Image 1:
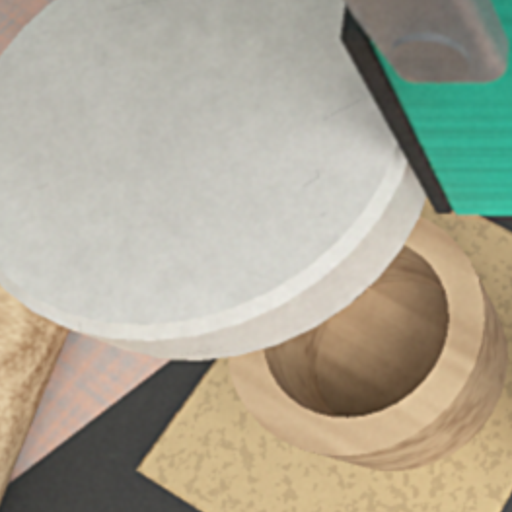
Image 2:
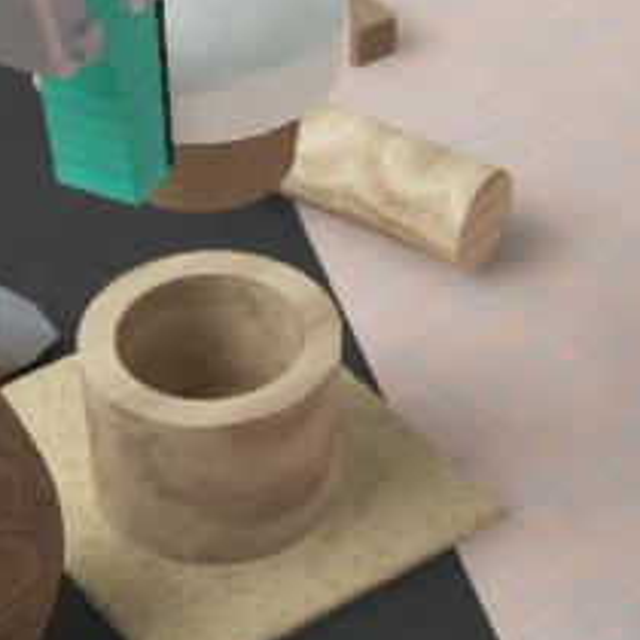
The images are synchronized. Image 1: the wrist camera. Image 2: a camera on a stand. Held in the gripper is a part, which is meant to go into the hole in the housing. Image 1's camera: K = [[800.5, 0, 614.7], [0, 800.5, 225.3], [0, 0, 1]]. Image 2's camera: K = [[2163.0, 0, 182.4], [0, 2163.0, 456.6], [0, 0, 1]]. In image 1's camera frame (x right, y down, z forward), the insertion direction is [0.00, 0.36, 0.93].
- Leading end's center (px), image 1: [294, 220]
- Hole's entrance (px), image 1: [356, 323]
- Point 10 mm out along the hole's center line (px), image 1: [335, 306]
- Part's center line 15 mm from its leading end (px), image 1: [238, 164]
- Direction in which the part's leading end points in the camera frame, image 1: [0.00, 0.36, 0.93]
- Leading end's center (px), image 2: [204, 155]
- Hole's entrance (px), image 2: [209, 334]
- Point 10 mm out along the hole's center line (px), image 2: [206, 284]
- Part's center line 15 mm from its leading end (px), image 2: [199, 64]
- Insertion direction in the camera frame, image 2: [0.05, 0.71, 0.70]
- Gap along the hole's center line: 37 mm
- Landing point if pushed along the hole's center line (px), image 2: [215, 354]
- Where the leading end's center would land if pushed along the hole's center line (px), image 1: [380, 306]

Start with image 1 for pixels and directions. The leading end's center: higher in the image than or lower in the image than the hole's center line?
Higher

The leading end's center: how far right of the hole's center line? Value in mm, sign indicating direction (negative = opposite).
4

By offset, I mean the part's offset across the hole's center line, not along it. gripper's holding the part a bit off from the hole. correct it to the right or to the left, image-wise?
to the left
